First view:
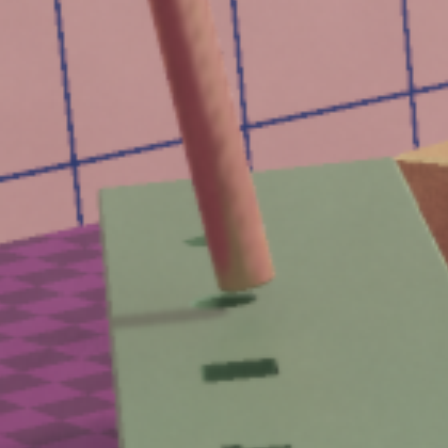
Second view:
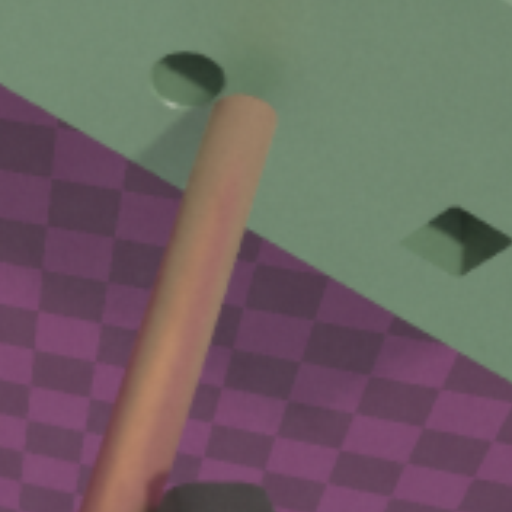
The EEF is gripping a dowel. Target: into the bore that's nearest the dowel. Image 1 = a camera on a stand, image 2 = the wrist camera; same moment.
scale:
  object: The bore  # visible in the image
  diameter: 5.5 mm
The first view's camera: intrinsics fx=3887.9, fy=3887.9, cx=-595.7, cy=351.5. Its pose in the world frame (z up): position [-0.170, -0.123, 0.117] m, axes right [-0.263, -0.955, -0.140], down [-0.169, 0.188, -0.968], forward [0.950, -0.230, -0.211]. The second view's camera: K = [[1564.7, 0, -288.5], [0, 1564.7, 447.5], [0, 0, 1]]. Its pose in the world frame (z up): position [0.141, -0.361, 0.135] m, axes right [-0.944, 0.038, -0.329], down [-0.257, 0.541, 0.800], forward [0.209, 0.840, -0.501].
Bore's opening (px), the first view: (223, 300)
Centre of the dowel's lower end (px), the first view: (247, 284)
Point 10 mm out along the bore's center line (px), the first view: (213, 190)
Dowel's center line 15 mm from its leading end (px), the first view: (207, 120)
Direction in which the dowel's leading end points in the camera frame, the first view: [0.27, 0.95, 0.18]
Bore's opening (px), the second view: (186, 81)
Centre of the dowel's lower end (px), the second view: (244, 114)
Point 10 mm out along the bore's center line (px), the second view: (163, 173)
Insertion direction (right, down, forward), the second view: [0.33, -0.80, 0.50]
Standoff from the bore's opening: 2.2 mm
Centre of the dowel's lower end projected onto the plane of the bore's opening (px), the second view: (249, 94)
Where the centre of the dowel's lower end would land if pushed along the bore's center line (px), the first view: (249, 308)
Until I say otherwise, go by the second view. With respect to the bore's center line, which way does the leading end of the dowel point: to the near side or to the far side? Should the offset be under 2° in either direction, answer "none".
Near side
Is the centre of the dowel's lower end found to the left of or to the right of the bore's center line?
Right
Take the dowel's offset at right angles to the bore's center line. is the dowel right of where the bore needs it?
yes
